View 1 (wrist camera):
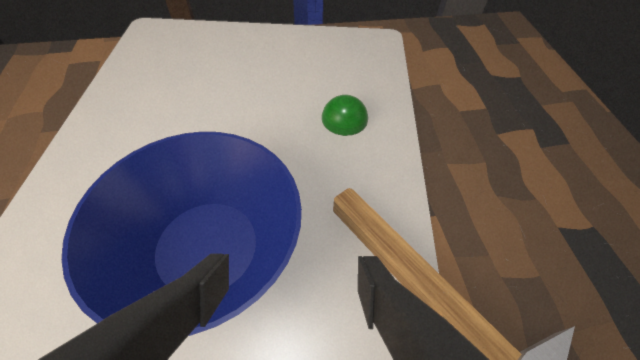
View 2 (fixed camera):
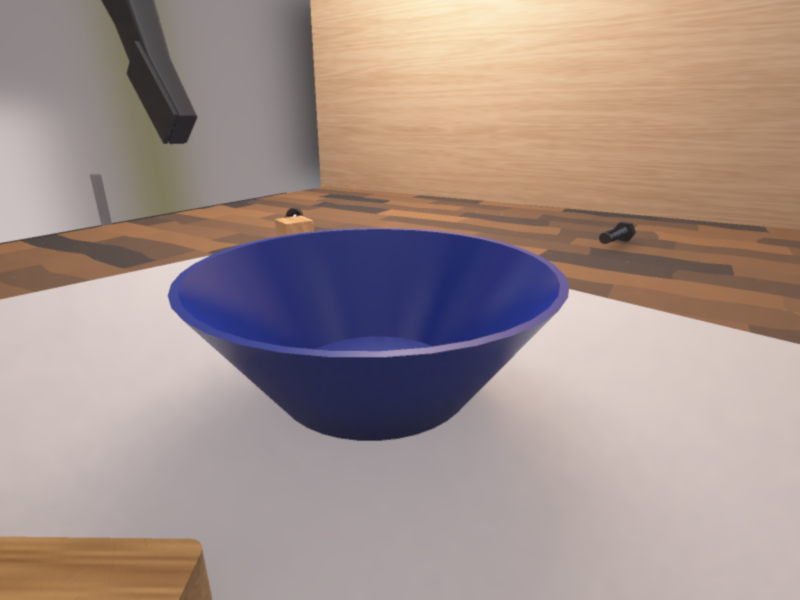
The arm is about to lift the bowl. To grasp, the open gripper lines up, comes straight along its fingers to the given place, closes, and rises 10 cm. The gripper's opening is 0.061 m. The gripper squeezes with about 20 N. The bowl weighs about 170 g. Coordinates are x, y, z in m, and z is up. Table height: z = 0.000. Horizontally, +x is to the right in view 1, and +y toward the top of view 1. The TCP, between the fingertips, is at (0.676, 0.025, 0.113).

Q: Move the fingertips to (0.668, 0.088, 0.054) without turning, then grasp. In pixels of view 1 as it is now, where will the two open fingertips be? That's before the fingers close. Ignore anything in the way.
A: (247, 216) and (331, 217)

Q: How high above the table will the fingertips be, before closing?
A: 0.054 m

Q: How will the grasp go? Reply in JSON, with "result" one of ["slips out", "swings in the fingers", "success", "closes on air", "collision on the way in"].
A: {"result": "swings in the fingers"}

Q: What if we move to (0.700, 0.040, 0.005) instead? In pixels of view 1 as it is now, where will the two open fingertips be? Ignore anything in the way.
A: (291, 302) and (371, 303)

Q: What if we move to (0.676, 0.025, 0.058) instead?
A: (247, 303) and (347, 304)

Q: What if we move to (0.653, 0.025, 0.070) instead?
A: (203, 297) and (309, 299)

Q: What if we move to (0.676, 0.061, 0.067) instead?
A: (252, 242) and (346, 244)

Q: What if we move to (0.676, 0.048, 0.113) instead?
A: (236, 228) and (354, 230)

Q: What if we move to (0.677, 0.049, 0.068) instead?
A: (250, 258) and (347, 260)

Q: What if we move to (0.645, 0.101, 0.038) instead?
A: (222, 210) and (300, 211)
